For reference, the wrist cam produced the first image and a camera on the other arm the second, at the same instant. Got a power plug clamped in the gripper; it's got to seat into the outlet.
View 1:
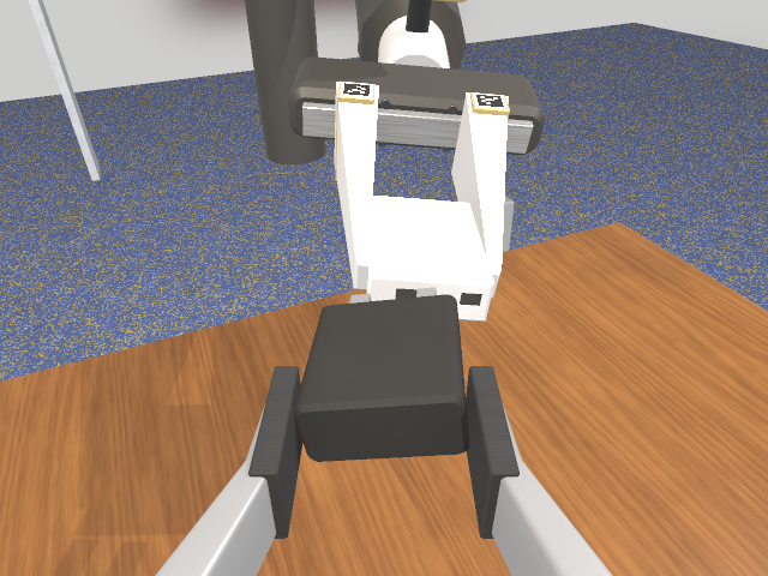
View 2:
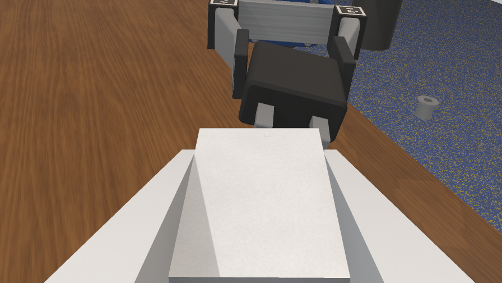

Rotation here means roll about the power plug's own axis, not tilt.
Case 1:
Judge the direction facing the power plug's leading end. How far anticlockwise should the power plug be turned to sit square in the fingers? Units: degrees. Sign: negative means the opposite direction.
+9
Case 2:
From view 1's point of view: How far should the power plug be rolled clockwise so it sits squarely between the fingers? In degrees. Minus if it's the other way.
+9
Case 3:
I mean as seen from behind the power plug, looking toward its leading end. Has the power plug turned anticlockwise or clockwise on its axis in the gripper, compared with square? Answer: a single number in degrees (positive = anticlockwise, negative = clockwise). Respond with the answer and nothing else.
+9
